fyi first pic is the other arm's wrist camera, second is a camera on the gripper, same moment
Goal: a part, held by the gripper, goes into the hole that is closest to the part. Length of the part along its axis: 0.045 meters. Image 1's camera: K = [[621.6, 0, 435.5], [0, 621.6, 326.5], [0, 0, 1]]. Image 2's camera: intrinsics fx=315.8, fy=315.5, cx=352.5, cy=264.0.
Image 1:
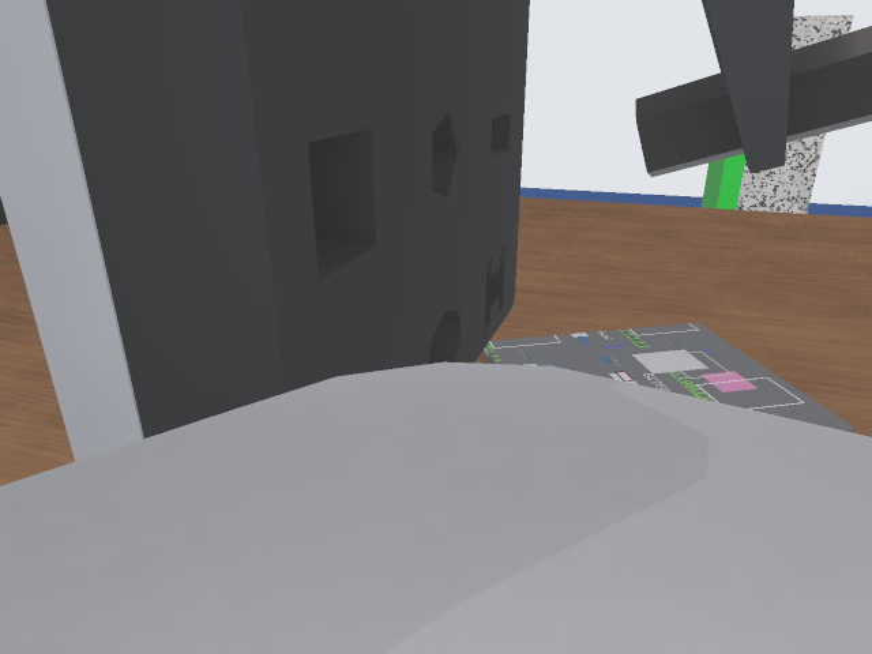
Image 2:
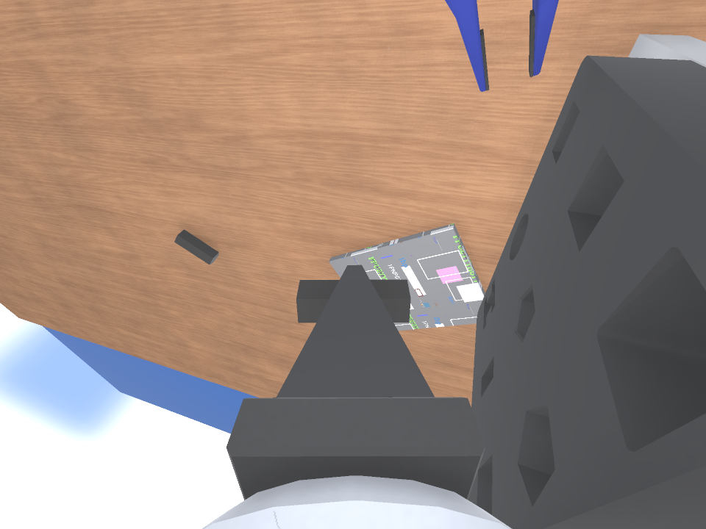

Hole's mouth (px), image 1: (446, 158)
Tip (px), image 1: (643, 141)
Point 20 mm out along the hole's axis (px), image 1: (528, 162)
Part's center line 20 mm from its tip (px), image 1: (744, 112)
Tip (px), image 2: (407, 301)
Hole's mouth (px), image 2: (524, 313)
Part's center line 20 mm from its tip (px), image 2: (359, 301)
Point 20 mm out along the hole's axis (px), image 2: (470, 301)
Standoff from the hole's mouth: 45 mm
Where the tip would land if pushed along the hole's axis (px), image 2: (522, 329)
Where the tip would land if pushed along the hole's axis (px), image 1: (450, 134)
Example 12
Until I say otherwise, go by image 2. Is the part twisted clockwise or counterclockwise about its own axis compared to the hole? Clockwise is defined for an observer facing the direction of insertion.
Counterclockwise
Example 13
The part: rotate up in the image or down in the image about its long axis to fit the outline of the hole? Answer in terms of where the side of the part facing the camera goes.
Down
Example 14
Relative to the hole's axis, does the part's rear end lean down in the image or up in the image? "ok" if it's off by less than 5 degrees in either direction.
Down
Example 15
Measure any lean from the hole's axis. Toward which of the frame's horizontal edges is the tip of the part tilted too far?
Toward the top edge
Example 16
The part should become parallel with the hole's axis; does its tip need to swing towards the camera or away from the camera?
Towards
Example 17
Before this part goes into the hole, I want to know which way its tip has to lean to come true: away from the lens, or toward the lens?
Toward the lens
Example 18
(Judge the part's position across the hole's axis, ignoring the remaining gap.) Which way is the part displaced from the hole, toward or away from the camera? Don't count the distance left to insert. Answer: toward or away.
toward
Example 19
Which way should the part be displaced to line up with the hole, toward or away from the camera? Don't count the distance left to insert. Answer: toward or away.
away
